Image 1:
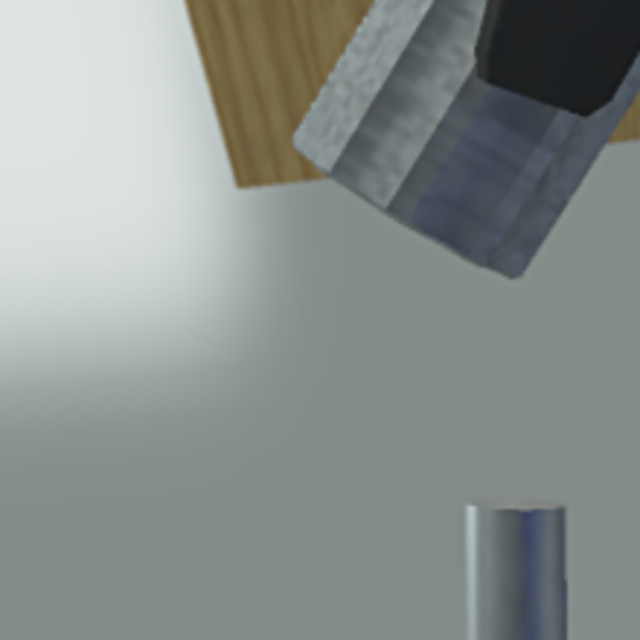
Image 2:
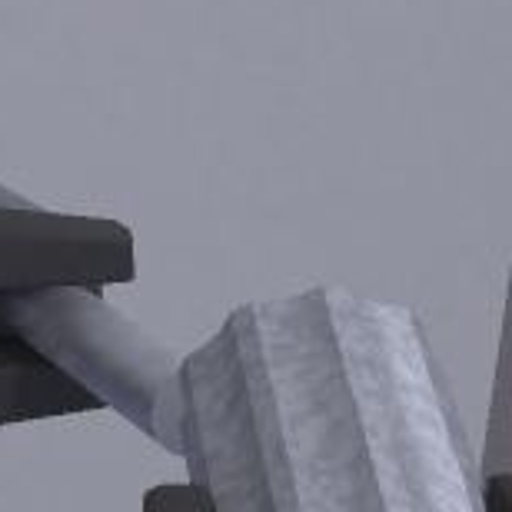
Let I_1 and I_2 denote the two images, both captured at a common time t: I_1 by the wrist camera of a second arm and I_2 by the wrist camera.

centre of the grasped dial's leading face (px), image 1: [403, 210]
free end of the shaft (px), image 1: [515, 504]
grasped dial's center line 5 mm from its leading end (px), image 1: [447, 140]
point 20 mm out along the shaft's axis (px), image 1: [512, 175]
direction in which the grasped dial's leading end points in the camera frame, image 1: [-0.50, 0.85, 0.17]
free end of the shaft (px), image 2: [192, 412]
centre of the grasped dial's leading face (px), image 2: [307, 384]
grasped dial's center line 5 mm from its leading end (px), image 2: [324, 449]
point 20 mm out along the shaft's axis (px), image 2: [328, 508]
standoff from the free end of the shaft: 18 mm
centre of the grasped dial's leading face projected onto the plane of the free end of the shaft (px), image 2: [189, 313]
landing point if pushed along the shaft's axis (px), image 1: [405, 504]
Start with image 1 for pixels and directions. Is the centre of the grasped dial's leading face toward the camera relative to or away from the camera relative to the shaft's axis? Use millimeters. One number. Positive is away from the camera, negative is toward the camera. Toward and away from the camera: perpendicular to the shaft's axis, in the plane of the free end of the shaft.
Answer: -1
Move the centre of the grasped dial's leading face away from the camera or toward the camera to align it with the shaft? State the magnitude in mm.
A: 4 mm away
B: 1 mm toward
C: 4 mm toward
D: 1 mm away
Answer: D
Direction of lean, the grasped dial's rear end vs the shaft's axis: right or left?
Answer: right
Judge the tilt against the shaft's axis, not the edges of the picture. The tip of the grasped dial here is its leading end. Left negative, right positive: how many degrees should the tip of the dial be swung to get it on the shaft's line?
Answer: 32°
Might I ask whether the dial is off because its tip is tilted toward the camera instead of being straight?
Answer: No
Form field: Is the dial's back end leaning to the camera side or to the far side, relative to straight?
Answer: The back end leans 8° to the camera side.
